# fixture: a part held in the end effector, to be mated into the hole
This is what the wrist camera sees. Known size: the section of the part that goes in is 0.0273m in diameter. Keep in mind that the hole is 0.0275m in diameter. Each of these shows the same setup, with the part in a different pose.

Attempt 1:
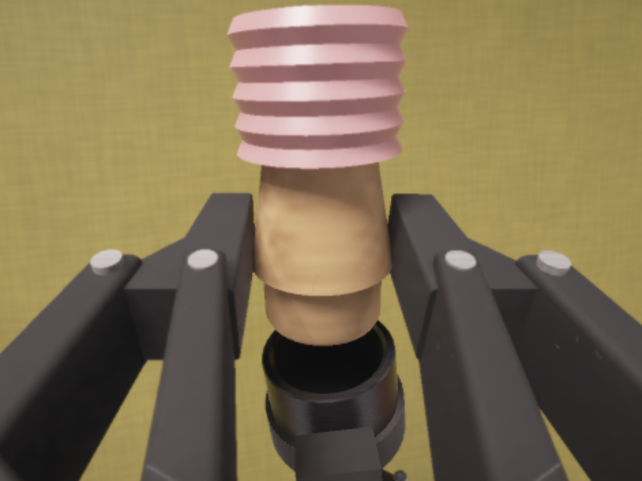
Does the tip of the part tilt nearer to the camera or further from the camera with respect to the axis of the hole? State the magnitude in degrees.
3 degrees nearer
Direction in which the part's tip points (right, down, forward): [0.03, 0.95, 0.32]

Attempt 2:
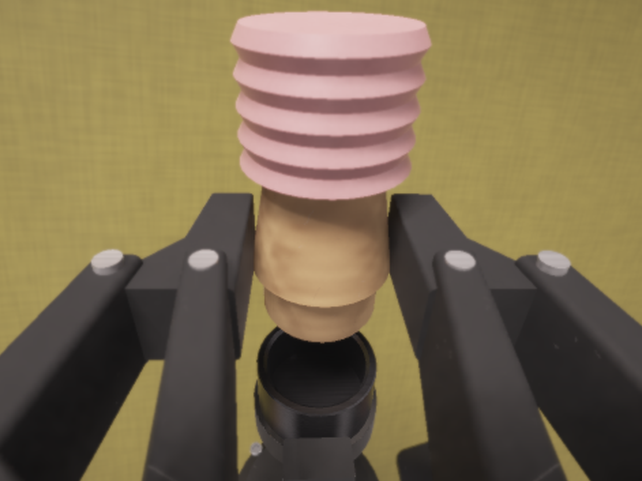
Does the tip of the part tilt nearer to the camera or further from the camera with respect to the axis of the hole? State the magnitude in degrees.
0 degrees
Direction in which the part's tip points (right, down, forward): [-0.01, 0.86, 0.51]

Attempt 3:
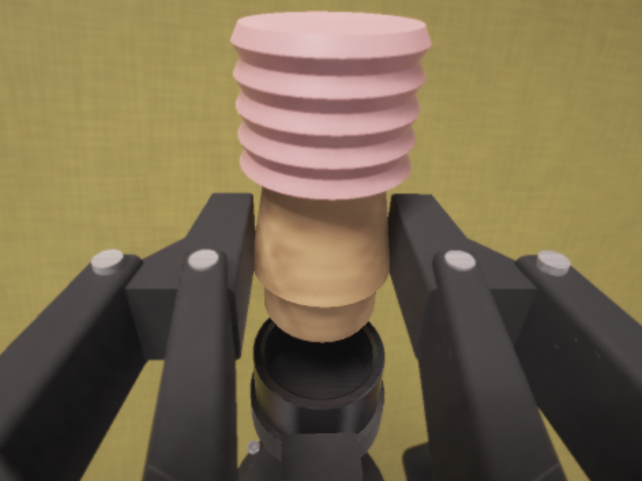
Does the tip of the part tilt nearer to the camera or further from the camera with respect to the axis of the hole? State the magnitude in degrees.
0 degrees
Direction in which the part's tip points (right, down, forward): [-0.01, 0.86, 0.51]

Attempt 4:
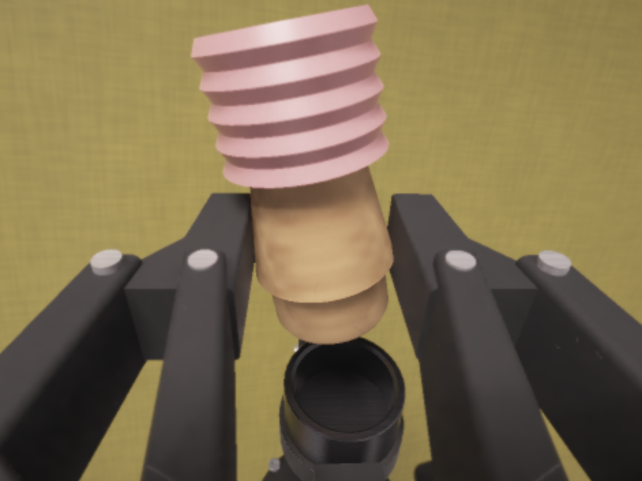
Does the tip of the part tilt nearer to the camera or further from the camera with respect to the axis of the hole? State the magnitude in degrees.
4 degrees nearer
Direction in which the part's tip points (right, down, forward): [0.17, 0.90, 0.41]

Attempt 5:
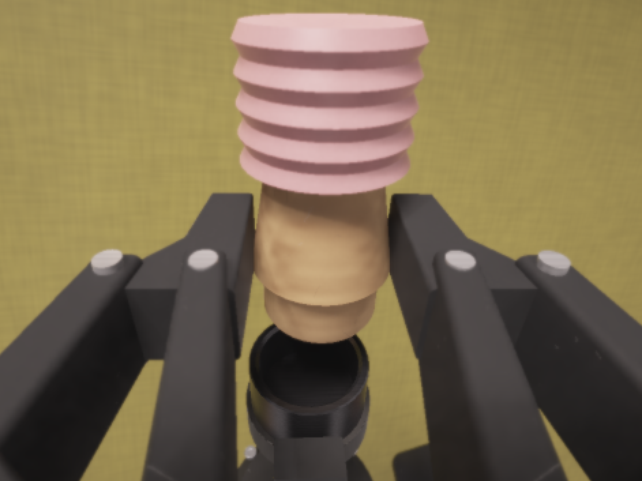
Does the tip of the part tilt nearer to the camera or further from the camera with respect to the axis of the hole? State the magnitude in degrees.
1 degree nearer
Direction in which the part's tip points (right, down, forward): [-0.01, 0.88, 0.48]

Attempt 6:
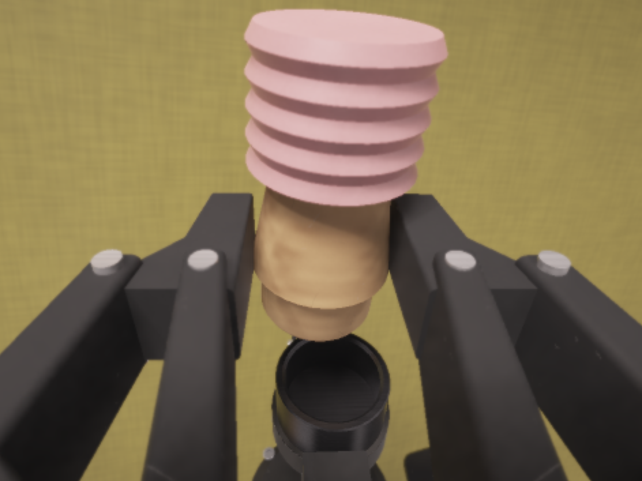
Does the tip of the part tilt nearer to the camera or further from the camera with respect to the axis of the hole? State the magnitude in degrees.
1 degree further
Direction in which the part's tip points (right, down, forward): [-0.07, 0.84, 0.54]

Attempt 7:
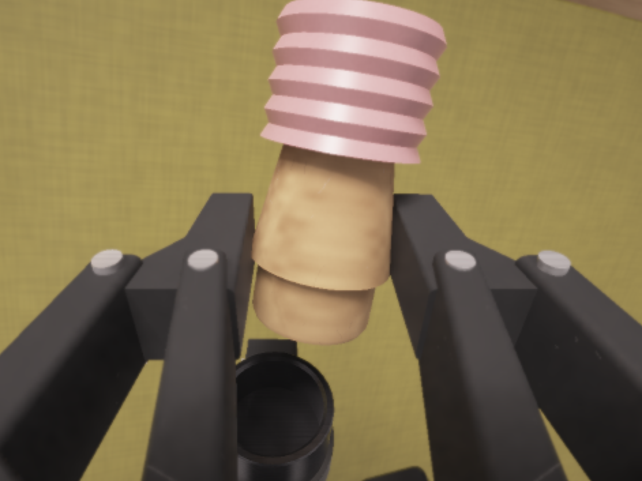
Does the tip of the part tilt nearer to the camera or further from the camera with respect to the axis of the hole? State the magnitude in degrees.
18 degrees nearer
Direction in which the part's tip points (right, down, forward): [-0.16, 0.96, 0.22]
